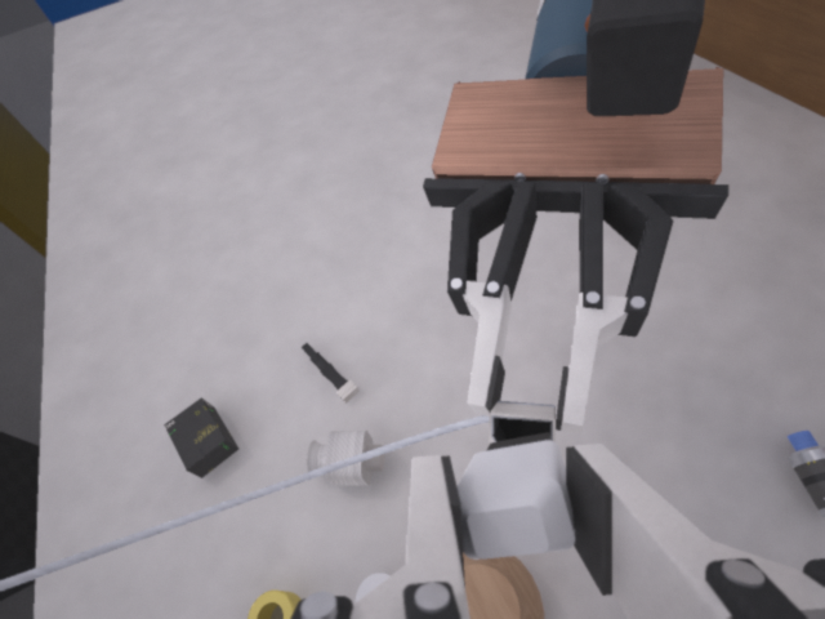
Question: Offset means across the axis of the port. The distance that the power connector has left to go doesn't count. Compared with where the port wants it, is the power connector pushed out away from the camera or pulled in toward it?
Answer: Pushed out

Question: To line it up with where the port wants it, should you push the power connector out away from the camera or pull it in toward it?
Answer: Pull in

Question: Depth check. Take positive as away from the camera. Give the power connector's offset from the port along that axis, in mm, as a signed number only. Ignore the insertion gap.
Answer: +1.8

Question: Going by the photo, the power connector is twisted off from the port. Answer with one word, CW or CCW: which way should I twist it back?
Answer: CW

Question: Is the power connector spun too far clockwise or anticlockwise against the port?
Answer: anticlockwise

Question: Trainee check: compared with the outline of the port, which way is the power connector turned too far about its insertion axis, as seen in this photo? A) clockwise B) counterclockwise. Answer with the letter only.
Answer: B

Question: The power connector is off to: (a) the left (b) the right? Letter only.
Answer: b
